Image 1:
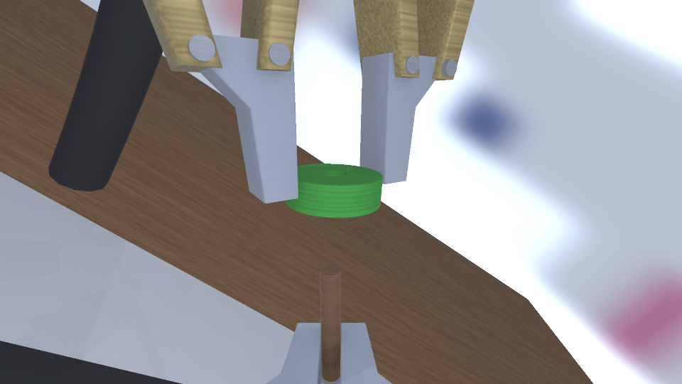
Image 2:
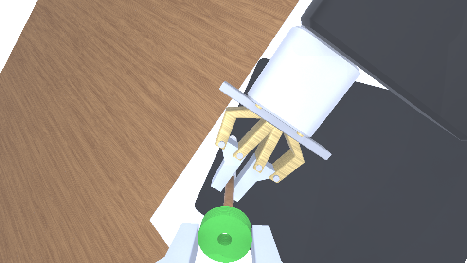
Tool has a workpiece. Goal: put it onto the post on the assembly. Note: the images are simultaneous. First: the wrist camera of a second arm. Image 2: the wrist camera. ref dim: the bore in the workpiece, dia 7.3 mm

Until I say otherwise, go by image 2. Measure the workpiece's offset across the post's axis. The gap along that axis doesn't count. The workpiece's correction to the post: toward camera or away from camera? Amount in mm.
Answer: Away from camera, 1 mm.

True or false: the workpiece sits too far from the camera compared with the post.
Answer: False

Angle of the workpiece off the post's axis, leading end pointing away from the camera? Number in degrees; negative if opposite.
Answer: 2

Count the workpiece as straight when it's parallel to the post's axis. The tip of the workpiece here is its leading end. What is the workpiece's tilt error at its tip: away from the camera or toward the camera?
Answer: The tip is off by 2° away from the camera.

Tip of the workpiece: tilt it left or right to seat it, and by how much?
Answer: Left by 2°

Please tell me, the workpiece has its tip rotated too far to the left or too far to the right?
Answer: Too far to the right.

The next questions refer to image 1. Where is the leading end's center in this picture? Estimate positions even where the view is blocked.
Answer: (333, 201)

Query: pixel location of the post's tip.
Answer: (330, 270)

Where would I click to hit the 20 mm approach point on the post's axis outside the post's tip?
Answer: (329, 208)

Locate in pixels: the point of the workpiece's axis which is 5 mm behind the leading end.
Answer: (333, 185)

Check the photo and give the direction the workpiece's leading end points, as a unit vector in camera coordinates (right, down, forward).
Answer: [-0.05, 0.96, 0.27]

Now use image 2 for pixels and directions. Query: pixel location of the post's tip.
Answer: (228, 206)

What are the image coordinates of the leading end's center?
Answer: (225, 228)

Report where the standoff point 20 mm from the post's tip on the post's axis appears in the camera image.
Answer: (227, 227)

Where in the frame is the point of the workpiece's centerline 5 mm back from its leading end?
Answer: (225, 234)

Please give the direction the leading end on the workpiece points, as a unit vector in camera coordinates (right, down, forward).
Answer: [0.05, -0.22, 0.97]

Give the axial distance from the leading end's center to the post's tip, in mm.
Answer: 22 mm

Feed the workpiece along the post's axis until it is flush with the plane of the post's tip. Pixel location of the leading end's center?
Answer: (227, 204)

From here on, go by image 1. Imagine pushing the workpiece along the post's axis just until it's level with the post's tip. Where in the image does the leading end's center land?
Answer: (333, 271)
